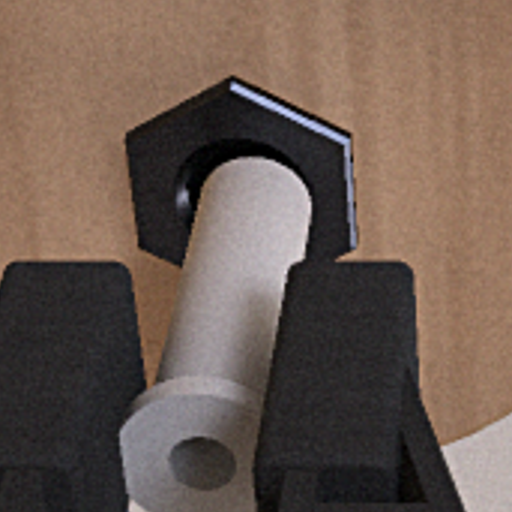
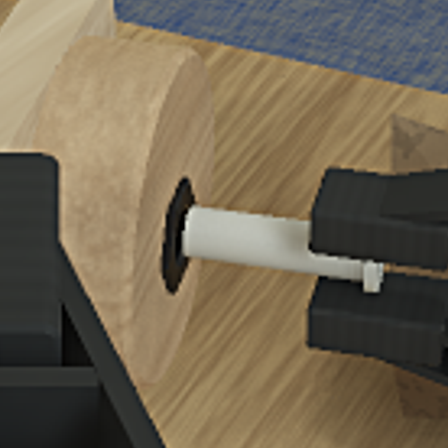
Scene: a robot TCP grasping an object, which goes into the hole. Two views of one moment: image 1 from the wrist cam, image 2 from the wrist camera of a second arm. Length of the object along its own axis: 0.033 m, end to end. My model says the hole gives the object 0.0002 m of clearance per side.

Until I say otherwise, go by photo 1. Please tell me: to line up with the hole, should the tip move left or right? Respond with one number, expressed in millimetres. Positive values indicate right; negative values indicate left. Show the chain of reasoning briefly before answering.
Tip at (255, 205), hole at (241, 197)
Gap along the axis ≈ 1.1 mm
Pushed straight in, it lands at (257, 197)
Its miss has a component of 15.2 px right
Scale that way ≈ 12.55 px/mm
Offset = 15.2 / 12.55 = 1.2 mm
Answer: -1.2
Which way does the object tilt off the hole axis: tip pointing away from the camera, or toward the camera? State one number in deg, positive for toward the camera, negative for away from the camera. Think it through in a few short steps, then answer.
If it were straight, the object would be seen about 33° from end-on
It's seen about 33° from end-on
Its tail end leans 33 - 33 = 0°
Answer: 0
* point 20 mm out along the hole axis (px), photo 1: (210, 341)
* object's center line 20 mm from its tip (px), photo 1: (225, 350)
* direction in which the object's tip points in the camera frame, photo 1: [-0.02, -0.59, 0.81]
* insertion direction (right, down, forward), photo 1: [-0.02, -0.59, 0.81]
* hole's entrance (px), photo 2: (183, 236)
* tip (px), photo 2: (189, 231)
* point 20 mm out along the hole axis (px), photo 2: (296, 252)
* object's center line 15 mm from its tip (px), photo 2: (274, 243)
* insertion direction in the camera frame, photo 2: [-0.96, -0.14, 0.25]
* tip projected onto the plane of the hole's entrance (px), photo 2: (183, 230)
